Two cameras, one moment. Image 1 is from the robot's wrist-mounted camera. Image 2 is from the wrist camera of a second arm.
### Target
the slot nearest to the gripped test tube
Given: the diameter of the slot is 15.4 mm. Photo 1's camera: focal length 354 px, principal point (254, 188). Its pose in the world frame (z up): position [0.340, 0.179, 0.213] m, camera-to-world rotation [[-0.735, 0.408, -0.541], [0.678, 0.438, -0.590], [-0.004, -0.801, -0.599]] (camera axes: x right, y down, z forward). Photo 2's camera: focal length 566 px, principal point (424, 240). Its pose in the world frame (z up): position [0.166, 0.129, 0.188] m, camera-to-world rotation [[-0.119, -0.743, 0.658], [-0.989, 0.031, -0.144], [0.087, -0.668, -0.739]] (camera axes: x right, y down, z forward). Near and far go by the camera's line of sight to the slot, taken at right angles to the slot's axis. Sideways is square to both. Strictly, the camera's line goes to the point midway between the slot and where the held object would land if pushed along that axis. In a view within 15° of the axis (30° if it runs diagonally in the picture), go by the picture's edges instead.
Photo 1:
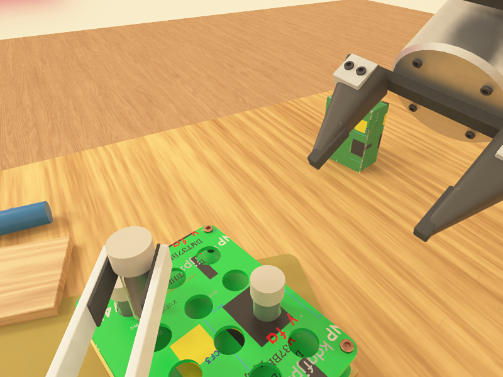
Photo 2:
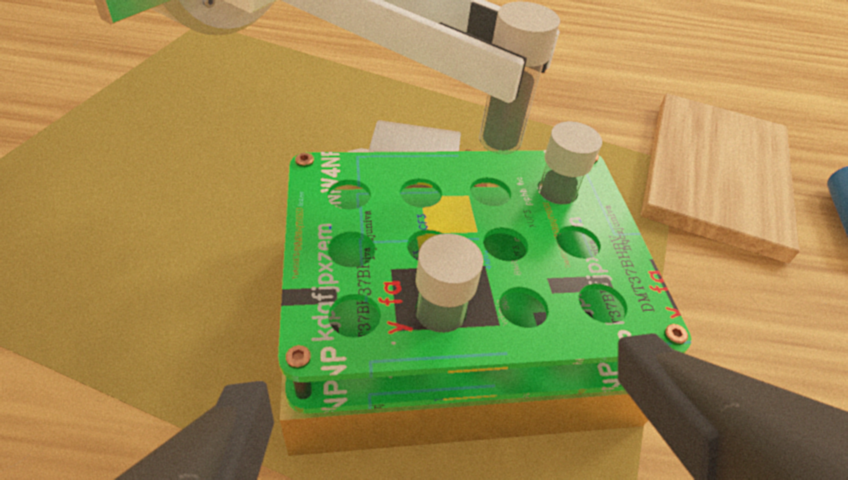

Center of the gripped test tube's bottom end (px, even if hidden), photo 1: (149, 310)
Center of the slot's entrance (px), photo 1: (156, 337)
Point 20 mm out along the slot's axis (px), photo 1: (148, 313)
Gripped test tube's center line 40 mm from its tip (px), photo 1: (131, 248)
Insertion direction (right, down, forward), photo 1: [0.00, 0.80, 0.60]
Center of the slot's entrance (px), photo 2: (490, 191)
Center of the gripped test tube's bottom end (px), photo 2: (499, 142)
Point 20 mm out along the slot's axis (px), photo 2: (501, 148)
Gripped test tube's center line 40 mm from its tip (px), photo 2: (526, 29)
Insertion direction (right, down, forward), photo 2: [-0.09, 0.67, 0.74]
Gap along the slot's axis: 23.0 mm
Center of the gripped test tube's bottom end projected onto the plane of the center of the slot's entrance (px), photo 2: (487, 192)
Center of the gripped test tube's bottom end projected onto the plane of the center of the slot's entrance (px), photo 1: (158, 337)
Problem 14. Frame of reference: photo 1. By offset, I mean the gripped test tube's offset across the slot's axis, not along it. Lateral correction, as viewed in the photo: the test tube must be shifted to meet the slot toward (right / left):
Left
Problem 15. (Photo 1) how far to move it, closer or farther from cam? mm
farther, 0.9 mm
